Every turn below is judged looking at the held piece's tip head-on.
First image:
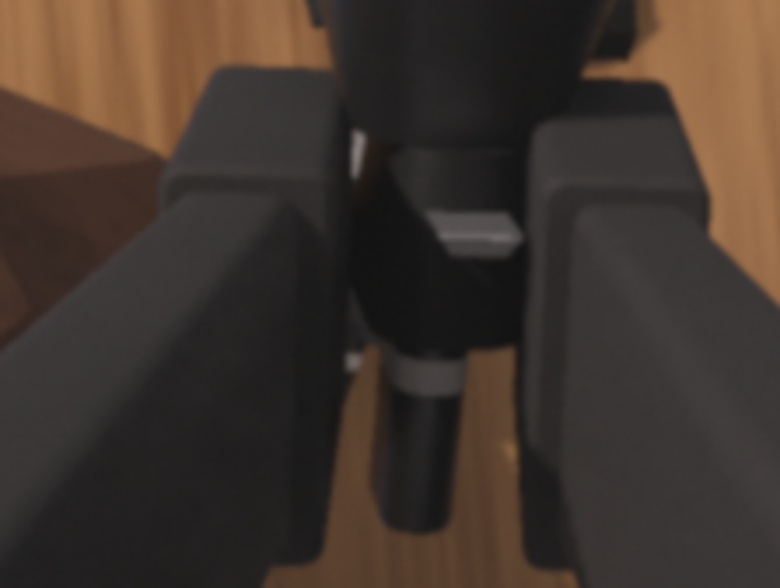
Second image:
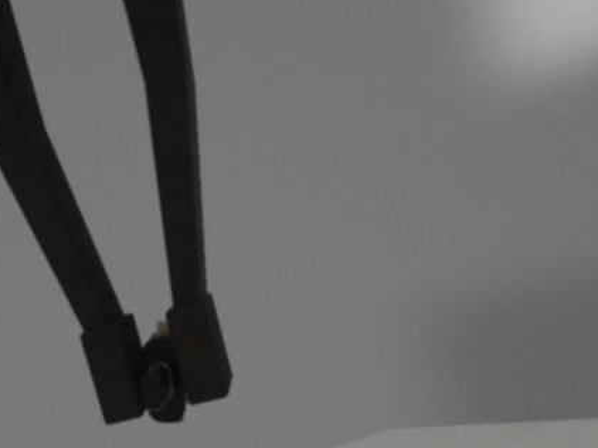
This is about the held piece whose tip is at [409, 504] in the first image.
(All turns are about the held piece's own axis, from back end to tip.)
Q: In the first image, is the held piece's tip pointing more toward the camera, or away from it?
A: Away
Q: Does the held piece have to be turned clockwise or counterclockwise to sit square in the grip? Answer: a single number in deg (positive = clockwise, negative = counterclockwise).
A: -10
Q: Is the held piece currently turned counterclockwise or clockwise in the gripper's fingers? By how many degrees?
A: 10° clockwise
